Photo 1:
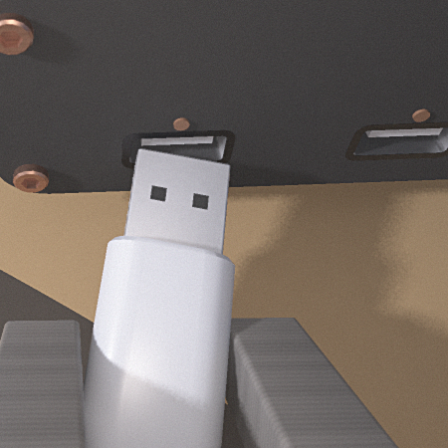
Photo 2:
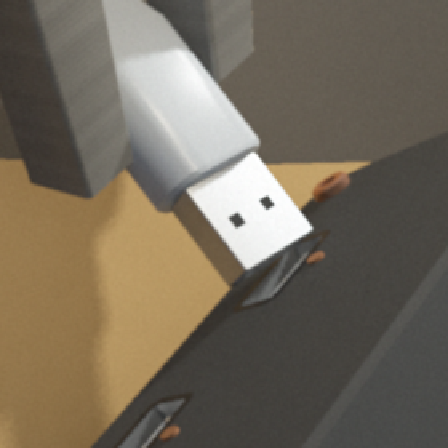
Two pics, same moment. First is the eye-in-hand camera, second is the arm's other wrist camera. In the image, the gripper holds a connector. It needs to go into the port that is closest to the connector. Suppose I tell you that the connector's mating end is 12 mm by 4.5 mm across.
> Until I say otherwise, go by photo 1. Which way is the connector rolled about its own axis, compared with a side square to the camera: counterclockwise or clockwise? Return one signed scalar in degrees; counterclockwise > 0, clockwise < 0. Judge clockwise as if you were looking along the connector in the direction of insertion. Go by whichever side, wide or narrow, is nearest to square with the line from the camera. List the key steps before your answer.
Across its leading end, its midline runs from (137, 153) to (227, 169)
Square to the camera, that would run from (137, 154) to (228, 167)
So it's rolled about 6° clockwise
Answer: -6

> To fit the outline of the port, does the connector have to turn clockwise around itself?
no

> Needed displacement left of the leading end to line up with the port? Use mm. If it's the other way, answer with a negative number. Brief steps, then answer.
Leading end at (182, 161), port at (177, 149)
Gap along the axis ≈ 2.0 mm
Pushed straight in, it lands at (179, 149)
Its miss has a component of 2.5 px right
Scale that way ≈ 7.47 px/mm
Offset = 2.5 / 7.47 = 0.3 mm
Answer: 0.3

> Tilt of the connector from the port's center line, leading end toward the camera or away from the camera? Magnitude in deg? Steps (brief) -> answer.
If it were straight, the connector would be seen about 53° from end-on
It's seen about 69° from end-on
Its back end leans 69 - 53 = 16° away from the camera, so its leading end points toward the camera
Answer: toward, 16°
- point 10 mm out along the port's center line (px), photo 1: (188, 212)
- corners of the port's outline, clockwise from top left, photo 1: (131, 139), (227, 135), (221, 160), (129, 163)
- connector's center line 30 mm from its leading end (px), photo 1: (150, 413)
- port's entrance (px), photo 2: (282, 270)
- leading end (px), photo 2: (271, 259)
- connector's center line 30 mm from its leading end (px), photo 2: (122, 62)
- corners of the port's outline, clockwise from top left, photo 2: (292, 246), (324, 235), (271, 297), (239, 307)
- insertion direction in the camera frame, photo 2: [0.59, 0.75, 0.29]
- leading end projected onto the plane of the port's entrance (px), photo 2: (280, 272)

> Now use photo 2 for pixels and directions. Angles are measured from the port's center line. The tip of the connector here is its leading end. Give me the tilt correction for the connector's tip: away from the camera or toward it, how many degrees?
Away from the camera, 22°

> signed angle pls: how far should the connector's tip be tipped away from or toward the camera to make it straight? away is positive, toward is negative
+22°
